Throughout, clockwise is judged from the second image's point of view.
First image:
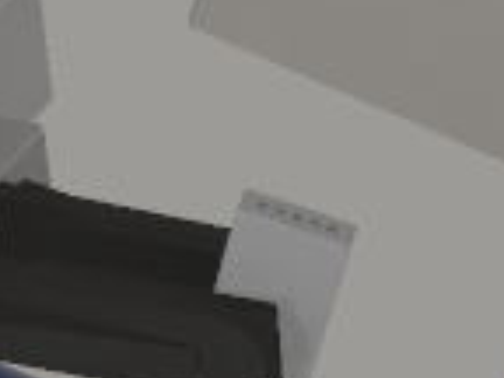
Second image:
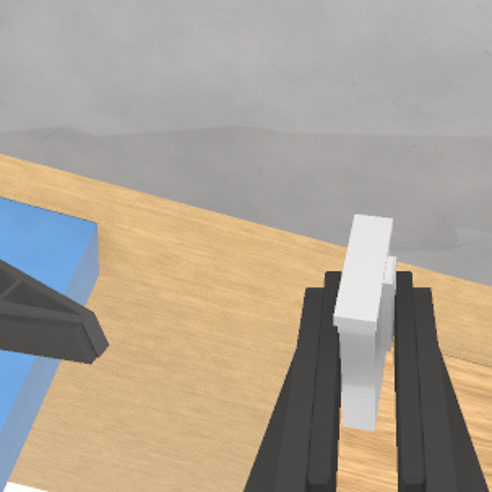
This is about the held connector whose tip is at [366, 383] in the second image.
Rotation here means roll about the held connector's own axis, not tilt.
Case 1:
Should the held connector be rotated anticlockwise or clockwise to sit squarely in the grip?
Anticlockwise
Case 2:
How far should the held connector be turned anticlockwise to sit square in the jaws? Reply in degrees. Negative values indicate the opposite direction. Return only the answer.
+8.5
